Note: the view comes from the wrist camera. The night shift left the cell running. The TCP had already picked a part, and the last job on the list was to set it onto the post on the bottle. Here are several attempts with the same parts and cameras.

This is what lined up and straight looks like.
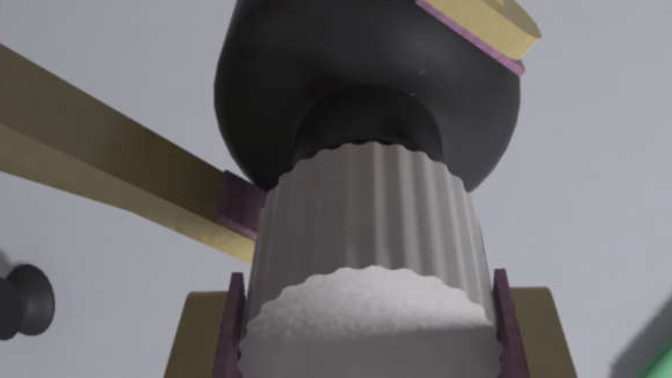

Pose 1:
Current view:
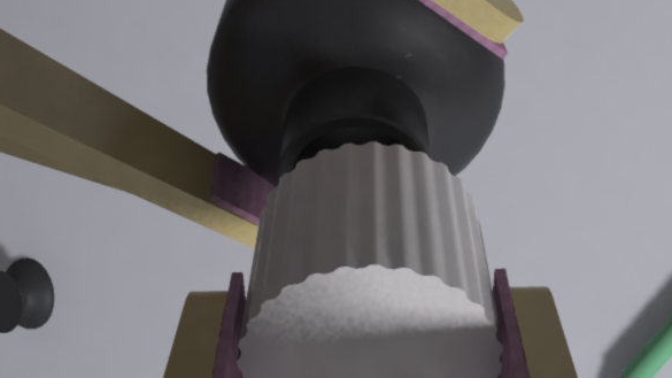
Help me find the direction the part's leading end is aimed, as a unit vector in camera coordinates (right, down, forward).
[-0.01, -0.48, 0.88]

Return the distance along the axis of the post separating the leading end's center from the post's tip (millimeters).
11.1

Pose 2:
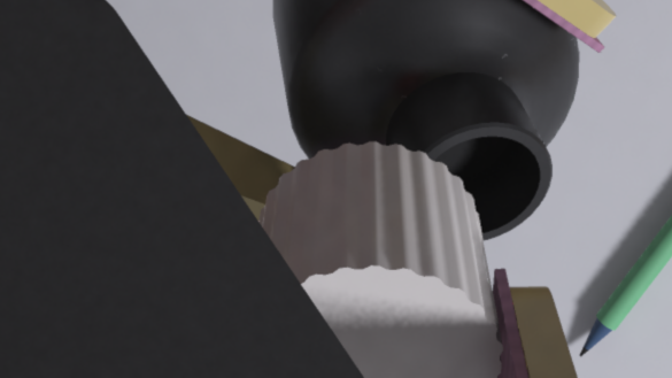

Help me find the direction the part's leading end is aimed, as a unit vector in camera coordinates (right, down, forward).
[-0.02, -0.49, 0.87]

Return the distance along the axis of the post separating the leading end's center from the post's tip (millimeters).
8.1
